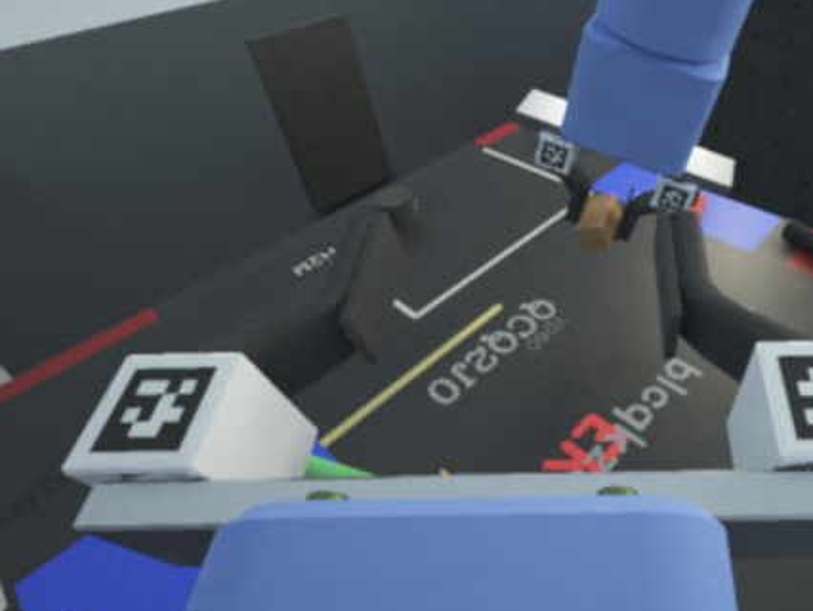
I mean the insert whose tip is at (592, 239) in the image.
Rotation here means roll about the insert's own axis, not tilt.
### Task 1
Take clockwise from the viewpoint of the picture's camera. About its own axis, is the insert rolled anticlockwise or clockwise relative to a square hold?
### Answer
anticlockwise

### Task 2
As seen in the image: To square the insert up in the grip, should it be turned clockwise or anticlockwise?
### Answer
clockwise

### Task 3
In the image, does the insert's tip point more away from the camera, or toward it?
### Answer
toward
